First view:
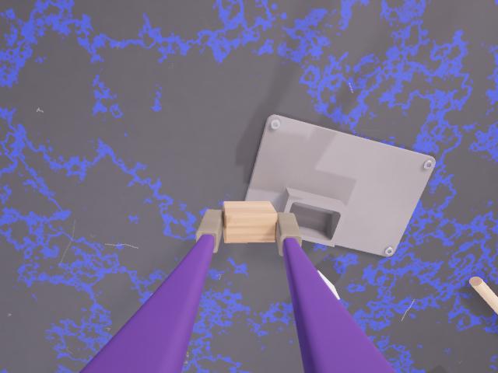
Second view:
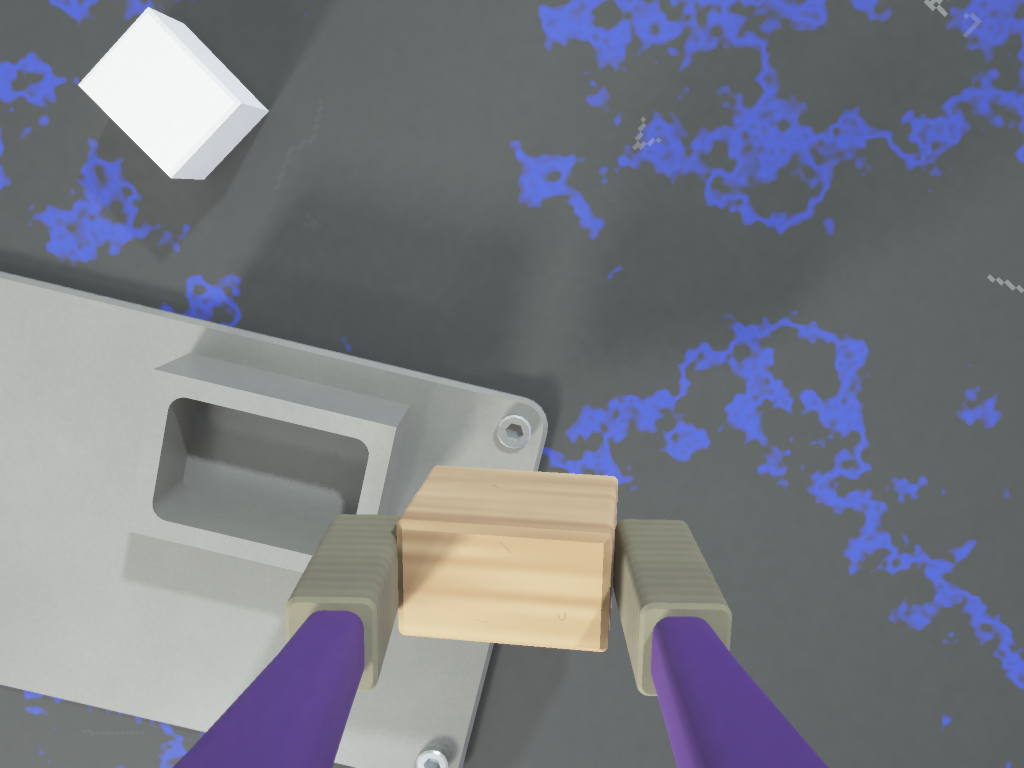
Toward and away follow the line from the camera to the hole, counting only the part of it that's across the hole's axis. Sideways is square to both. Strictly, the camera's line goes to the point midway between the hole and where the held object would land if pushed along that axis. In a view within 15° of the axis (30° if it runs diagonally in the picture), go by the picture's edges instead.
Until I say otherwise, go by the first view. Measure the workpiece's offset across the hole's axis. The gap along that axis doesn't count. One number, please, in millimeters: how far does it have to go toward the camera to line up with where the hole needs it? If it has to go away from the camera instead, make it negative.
-16.9 mm
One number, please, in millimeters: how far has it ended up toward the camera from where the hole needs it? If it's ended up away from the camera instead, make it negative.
+16.9 mm
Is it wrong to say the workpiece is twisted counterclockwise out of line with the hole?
No
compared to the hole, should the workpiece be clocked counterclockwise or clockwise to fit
clockwise
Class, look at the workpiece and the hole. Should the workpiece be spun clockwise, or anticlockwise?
clockwise
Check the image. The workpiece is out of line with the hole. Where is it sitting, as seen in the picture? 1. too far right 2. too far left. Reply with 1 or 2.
2
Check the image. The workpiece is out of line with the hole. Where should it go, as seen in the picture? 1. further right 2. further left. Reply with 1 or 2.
1
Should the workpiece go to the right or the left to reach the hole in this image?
The right
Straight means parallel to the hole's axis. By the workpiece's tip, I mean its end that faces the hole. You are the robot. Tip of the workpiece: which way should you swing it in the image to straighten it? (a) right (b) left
a
